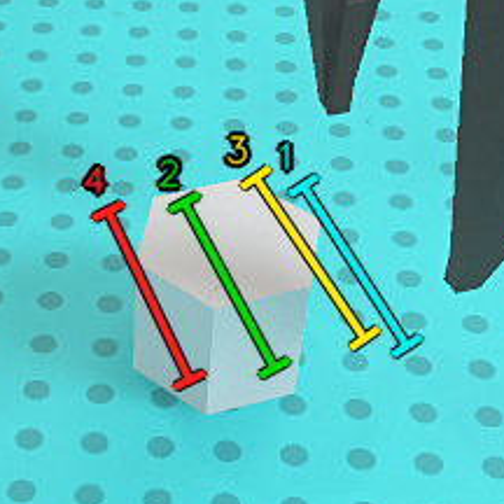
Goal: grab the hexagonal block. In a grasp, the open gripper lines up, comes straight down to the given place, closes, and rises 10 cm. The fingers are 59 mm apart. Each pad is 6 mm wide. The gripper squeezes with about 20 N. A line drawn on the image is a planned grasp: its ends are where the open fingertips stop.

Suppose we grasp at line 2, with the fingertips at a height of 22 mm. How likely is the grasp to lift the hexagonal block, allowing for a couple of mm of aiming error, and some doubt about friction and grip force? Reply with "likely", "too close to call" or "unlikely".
likely
